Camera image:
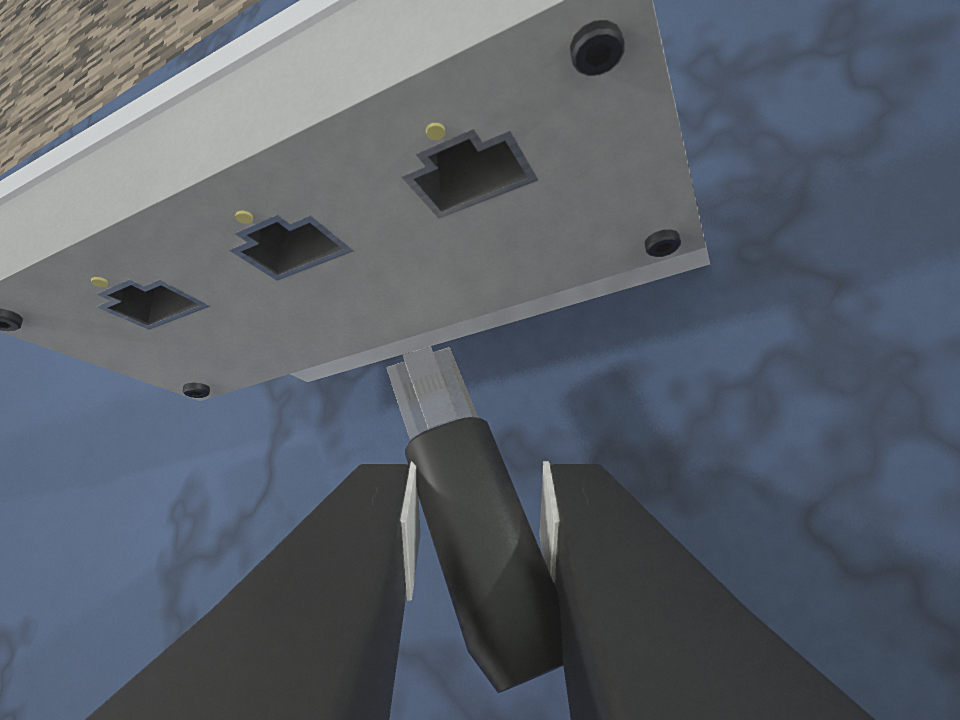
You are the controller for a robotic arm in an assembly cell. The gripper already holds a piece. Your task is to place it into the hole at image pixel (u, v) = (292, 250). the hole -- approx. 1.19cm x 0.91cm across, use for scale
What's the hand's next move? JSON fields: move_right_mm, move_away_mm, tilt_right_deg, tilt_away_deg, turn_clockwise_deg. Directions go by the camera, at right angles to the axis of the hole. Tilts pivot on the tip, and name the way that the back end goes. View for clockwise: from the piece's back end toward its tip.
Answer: {"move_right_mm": -19.5, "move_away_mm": -26.5, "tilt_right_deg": -14, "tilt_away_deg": 10, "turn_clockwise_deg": -26}
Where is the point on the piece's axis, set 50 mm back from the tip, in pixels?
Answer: [527, 660]
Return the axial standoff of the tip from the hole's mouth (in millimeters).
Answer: 5 mm
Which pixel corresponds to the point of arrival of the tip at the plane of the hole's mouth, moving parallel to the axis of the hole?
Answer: [419, 341]
